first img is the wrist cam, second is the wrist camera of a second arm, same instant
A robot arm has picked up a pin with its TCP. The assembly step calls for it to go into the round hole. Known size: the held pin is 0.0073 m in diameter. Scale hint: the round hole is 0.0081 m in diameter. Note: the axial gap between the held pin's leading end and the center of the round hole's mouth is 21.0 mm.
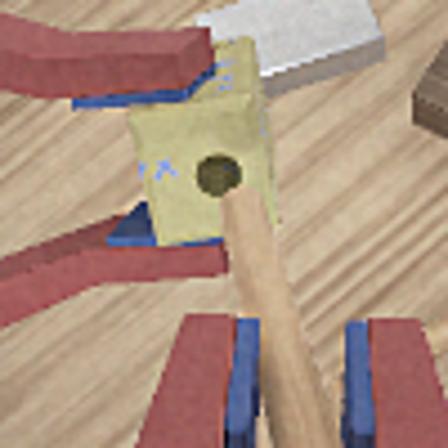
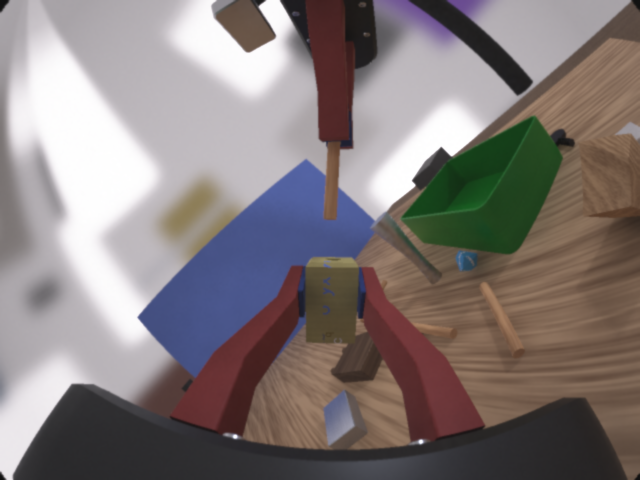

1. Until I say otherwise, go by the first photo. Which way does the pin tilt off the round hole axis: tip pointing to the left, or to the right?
left
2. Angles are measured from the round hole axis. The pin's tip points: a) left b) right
a
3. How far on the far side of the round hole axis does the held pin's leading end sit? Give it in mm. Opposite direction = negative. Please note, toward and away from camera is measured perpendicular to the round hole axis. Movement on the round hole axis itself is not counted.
-4
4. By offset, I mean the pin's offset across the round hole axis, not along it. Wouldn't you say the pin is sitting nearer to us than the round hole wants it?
Yes
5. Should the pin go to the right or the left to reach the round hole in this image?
The left
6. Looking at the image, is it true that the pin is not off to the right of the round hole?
No
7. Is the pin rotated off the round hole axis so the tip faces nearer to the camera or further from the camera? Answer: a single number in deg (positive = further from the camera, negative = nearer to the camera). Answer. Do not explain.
-1
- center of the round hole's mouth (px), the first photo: [218, 177]
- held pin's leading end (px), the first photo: [241, 207]
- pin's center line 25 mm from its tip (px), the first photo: [262, 284]
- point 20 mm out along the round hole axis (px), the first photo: [215, 224]
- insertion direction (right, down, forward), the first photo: [0.02, -0.38, 0.92]
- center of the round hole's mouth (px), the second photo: [333, 259]
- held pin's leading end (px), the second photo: [329, 219]
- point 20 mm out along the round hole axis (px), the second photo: [334, 221]
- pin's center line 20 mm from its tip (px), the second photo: [331, 183]
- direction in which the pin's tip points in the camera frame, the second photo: [-0.06, 1.00, -0.03]
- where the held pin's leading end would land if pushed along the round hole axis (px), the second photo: [329, 257]
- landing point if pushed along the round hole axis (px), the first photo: [243, 159]
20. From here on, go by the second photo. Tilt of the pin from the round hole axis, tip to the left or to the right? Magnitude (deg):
left, 2°
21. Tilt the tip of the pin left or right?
Right
